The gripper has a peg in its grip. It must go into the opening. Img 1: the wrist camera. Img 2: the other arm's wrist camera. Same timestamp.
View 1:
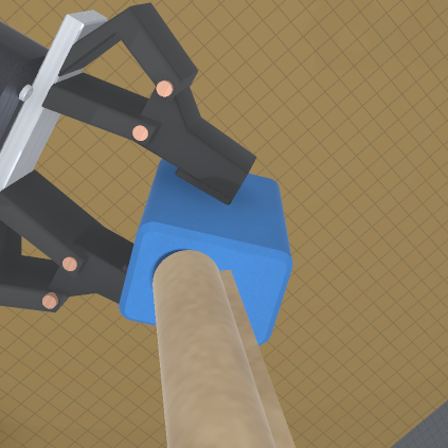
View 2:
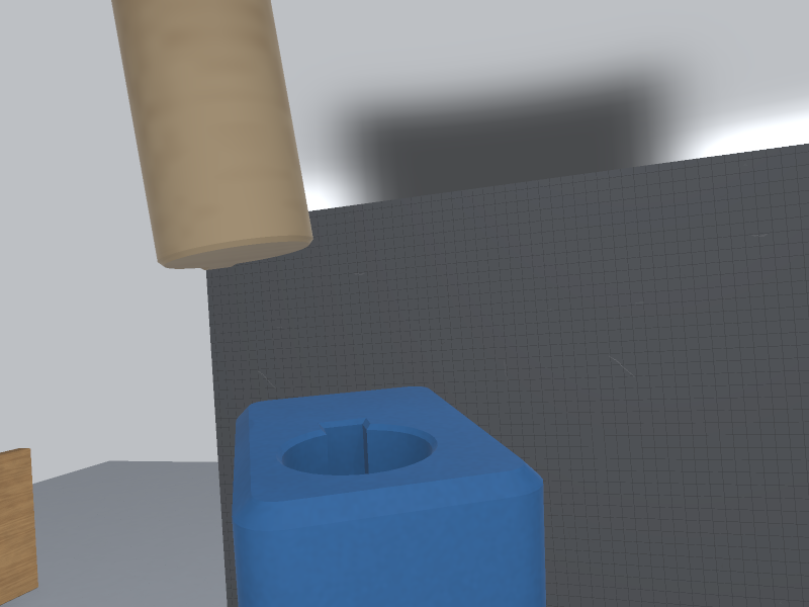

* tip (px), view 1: [186, 280]
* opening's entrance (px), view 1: [182, 278]
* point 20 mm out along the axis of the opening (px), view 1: [176, 319]
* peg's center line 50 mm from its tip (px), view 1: [213, 411]
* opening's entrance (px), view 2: [357, 446]
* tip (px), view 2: [238, 255]
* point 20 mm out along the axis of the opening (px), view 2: [347, 262]
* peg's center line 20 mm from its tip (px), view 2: [204, 61]
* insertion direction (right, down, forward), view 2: [0.04, 0.99, 0.10]
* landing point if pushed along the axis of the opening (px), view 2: [252, 459]
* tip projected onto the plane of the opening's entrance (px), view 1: [192, 240]
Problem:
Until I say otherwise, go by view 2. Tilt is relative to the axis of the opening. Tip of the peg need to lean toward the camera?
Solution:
No
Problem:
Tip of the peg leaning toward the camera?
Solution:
Yes
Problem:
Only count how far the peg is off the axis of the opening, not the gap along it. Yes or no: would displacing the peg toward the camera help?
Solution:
No
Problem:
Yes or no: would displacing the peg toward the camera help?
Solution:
No
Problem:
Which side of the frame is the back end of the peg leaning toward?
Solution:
Left
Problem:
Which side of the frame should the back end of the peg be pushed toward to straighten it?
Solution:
Right
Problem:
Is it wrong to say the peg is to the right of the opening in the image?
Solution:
Yes
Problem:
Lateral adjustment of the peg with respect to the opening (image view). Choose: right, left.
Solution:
Right
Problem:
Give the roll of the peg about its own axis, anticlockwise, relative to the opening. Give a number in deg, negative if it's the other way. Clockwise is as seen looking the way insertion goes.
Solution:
+15
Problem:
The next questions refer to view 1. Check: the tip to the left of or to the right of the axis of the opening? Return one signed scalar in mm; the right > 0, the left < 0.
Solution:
+1.0
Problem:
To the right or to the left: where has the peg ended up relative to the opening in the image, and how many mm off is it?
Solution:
To the right, 1.0 mm
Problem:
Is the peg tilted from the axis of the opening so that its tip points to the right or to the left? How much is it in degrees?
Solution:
left, 8°
